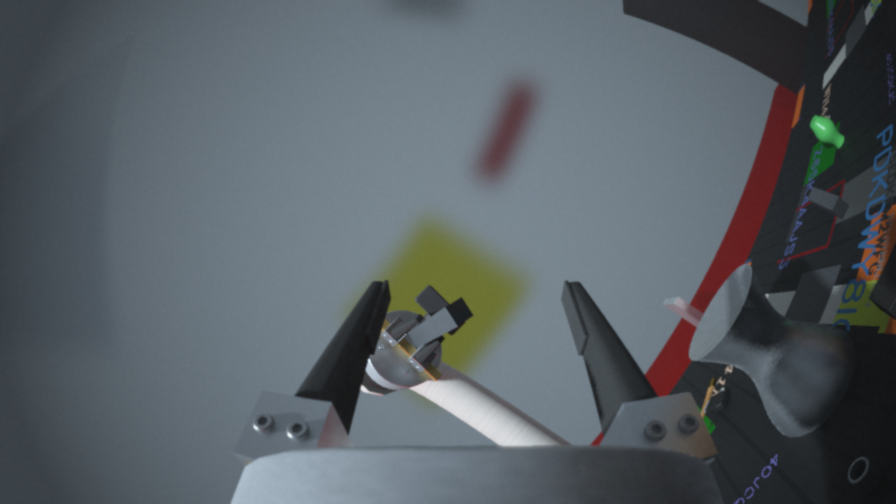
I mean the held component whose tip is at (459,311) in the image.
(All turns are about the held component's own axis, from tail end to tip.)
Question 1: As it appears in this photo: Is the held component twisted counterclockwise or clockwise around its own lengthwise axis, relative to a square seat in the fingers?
Clockwise
